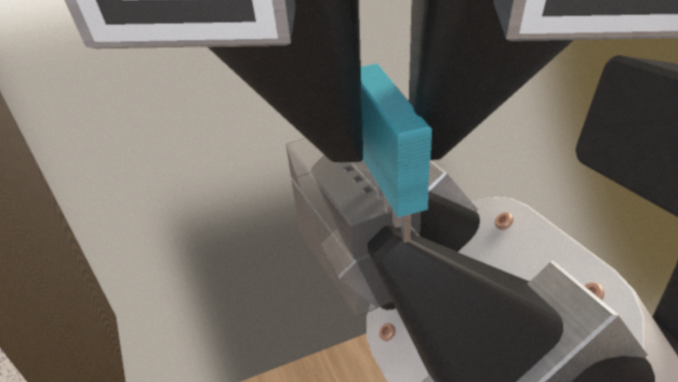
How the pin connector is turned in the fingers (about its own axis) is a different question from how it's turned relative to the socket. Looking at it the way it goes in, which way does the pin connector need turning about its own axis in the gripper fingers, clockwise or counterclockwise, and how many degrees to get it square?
19.0° clockwise

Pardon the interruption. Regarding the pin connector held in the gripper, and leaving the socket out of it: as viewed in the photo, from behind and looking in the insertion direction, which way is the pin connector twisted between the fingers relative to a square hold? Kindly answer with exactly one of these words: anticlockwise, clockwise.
anticlockwise

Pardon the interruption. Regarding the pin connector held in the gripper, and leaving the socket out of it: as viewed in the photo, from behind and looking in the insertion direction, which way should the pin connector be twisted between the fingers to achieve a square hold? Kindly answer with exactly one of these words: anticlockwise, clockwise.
clockwise

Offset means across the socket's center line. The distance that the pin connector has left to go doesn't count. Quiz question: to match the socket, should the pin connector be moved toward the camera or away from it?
Away from it

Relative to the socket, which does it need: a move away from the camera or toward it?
away

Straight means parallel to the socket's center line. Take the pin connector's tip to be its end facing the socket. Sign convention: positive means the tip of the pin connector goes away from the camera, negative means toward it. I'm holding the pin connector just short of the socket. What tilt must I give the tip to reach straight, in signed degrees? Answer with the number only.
-1.8

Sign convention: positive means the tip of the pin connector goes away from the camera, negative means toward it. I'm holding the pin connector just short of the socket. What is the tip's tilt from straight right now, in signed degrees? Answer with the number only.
1.8

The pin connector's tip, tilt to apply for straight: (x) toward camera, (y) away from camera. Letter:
x

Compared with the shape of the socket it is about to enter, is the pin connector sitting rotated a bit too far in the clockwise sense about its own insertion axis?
Yes

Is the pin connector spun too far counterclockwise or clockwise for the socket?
Clockwise

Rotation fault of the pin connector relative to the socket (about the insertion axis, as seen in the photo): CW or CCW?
CW

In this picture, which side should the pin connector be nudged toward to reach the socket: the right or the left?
It should be nudged toward the left.

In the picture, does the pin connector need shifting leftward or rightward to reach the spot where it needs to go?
It needs shifting leftward.

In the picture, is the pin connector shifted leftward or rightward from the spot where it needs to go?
It's shifted rightward.
